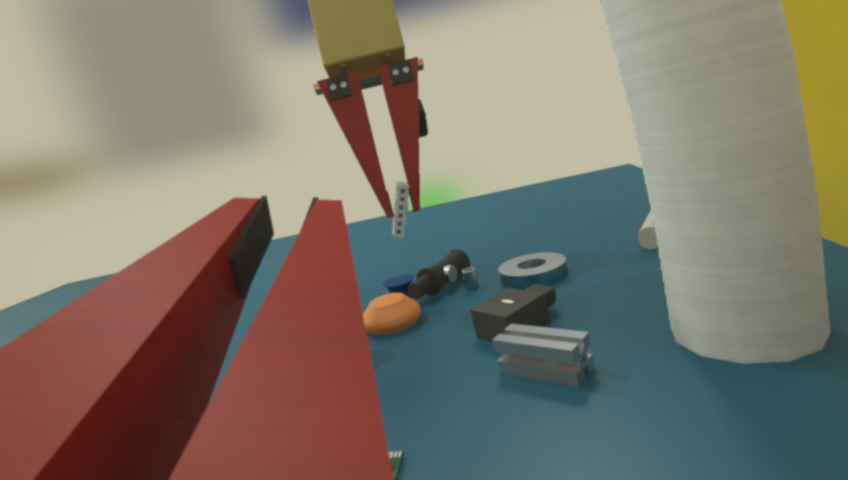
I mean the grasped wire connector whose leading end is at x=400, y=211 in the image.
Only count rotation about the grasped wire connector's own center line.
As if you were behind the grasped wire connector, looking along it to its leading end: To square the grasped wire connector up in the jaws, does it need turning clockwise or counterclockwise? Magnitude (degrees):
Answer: Clockwise, 20°
